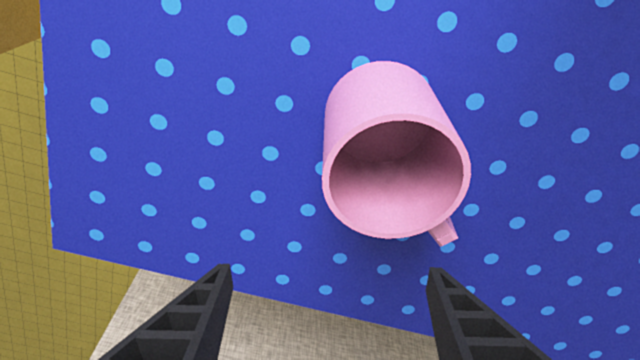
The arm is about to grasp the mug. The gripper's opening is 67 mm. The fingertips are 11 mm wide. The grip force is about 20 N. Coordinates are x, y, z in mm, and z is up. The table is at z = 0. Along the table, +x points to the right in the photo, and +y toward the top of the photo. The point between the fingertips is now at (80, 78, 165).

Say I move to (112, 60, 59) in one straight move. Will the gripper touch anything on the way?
Yes.
